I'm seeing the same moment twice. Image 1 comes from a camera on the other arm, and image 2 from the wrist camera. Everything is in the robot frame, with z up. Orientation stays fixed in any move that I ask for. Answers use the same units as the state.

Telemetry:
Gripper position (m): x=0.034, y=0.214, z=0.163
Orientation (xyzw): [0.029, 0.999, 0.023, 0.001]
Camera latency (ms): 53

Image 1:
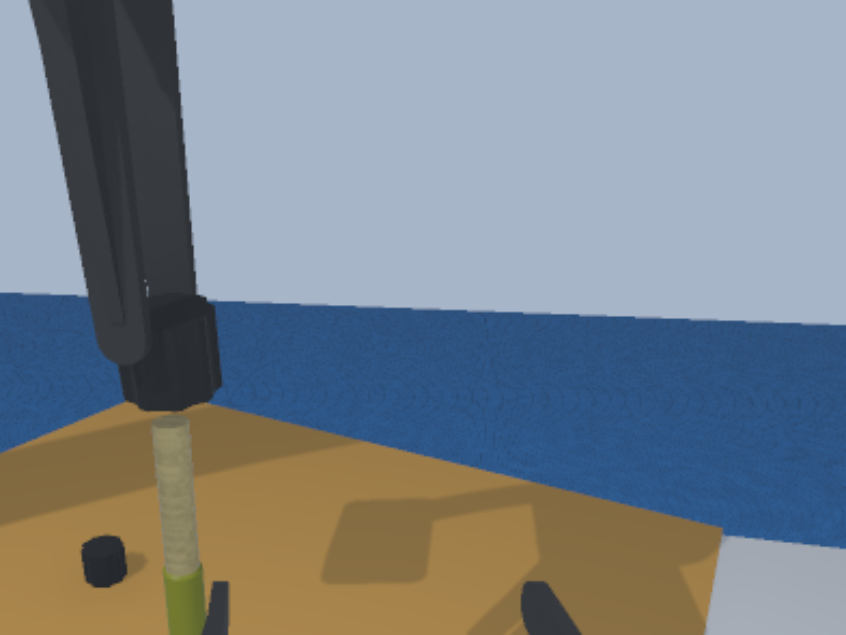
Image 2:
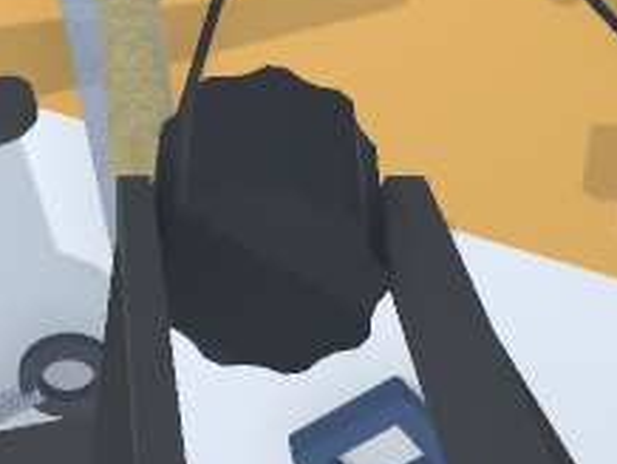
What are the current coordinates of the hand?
x=0.034, y=0.214, z=0.163
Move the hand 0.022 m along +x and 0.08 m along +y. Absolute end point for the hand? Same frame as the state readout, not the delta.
x=0.056, y=0.294, z=0.163
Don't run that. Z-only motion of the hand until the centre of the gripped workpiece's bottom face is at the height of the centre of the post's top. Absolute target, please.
x=0.034, y=0.214, z=0.160
